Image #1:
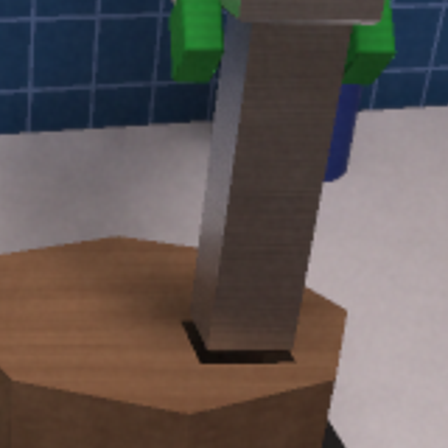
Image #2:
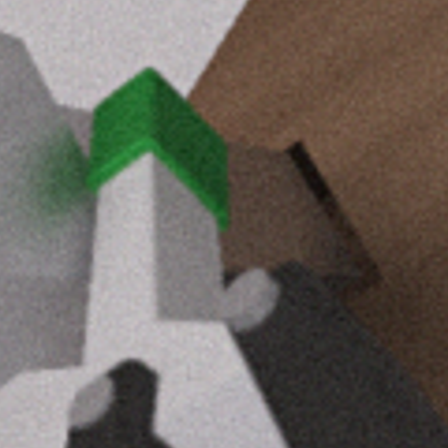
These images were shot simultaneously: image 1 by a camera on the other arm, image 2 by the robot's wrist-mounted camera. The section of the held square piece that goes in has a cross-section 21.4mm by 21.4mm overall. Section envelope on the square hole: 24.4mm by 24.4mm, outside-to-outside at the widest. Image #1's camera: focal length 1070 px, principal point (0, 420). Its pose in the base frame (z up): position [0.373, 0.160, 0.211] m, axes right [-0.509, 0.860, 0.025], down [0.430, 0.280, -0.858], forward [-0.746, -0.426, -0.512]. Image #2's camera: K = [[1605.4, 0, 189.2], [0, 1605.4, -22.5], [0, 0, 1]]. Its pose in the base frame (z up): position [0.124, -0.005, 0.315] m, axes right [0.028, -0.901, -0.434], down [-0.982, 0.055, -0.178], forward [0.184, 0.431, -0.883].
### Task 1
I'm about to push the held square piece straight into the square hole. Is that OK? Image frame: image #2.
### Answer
Yes. It's lined up and straight, so push it straight in.
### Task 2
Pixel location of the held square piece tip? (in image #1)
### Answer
(239, 335)
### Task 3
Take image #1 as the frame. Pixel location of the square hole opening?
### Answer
(236, 341)
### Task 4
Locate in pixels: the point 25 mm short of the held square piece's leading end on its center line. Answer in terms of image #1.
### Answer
(253, 243)
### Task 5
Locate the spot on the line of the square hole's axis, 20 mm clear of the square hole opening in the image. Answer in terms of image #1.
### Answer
(247, 268)
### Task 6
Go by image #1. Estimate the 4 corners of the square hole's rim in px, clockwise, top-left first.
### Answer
(180, 320), (270, 320), (297, 363), (199, 363)
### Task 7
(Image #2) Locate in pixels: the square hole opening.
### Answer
(277, 252)
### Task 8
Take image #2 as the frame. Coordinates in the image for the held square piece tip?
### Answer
(270, 253)
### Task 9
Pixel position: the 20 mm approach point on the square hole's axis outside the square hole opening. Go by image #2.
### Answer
(221, 248)
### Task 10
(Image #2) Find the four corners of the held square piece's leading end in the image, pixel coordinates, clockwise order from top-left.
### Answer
(191, 233), (288, 164), (354, 273), (252, 342)
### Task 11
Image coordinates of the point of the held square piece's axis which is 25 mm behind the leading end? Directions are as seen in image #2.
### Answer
(199, 248)
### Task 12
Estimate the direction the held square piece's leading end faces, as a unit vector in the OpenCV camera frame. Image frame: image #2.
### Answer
[0.43, 0.18, 0.88]
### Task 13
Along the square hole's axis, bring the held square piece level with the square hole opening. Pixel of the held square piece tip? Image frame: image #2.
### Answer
(275, 253)
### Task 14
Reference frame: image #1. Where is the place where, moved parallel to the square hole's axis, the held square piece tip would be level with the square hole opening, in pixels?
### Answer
(238, 341)
